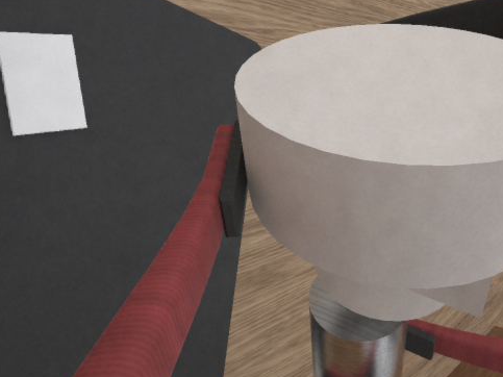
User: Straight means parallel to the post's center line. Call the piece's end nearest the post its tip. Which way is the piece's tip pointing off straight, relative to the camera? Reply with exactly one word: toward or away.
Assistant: away
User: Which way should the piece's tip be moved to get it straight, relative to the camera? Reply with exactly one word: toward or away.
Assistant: toward
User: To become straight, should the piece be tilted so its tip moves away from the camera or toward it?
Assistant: It should be tilted so its tip moves toward the camera.
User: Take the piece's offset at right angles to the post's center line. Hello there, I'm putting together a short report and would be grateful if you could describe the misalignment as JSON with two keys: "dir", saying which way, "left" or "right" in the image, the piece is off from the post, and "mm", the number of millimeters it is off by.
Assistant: {"dir": "right", "mm": 6}
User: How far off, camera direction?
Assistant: 1 mm too far from the camera.
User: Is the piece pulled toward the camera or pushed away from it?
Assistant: pushed
